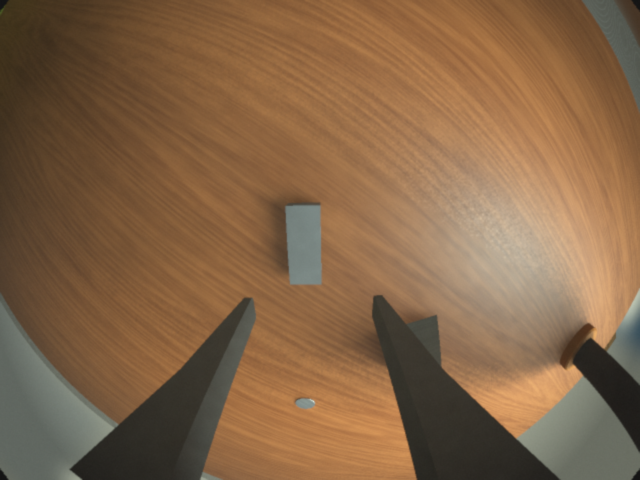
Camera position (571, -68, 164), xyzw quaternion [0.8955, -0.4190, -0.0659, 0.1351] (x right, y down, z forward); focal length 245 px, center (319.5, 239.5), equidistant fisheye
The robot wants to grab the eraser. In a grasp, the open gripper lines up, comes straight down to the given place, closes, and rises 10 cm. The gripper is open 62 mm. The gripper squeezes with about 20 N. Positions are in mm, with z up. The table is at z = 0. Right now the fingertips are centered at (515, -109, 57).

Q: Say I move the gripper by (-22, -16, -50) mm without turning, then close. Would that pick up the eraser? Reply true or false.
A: false

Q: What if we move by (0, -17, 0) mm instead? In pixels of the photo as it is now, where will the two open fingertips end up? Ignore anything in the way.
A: (280, 324) and (393, 320)
